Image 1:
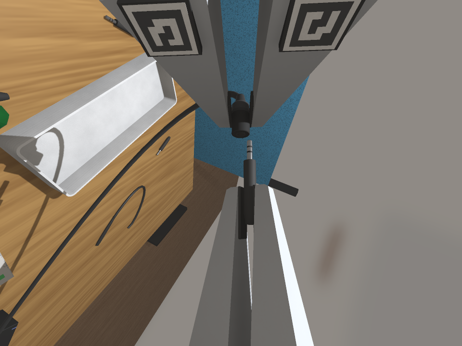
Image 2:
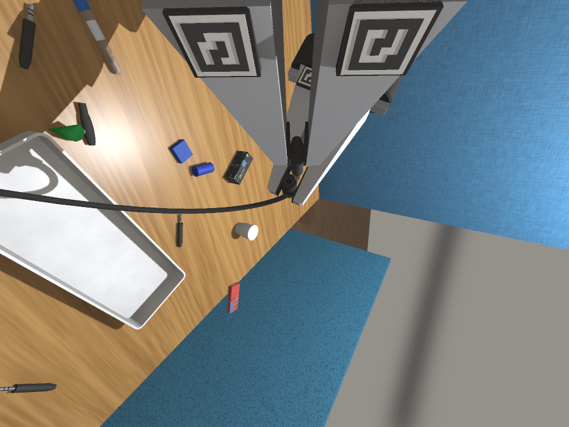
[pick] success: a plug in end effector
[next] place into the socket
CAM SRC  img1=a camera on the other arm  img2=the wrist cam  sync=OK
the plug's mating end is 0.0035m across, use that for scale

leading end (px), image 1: (249, 140)
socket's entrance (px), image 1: (240, 134)
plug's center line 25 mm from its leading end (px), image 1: (249, 177)
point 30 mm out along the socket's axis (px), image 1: (240, 177)
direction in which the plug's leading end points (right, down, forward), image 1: [0.01, -0.97, 0.25]
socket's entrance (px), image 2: (288, 181)
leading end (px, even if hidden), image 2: (297, 178)
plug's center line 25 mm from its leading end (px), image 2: (297, 163)
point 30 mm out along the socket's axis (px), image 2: (287, 163)
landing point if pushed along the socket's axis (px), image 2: (297, 181)
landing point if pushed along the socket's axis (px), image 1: (249, 132)

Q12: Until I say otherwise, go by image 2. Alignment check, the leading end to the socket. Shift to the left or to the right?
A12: left

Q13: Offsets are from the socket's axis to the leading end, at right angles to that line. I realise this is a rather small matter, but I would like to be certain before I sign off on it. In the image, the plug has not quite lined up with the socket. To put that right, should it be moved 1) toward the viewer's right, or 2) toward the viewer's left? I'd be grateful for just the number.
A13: 2

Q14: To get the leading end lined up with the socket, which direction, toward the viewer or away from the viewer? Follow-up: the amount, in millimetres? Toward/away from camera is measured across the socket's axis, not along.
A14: away, 0.3 mm

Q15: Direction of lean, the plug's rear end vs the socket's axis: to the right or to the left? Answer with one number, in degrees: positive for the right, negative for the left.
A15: -0.9

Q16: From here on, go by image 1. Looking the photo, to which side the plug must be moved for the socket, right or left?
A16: Left

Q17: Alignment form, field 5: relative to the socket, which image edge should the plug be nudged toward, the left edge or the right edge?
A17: Left edge
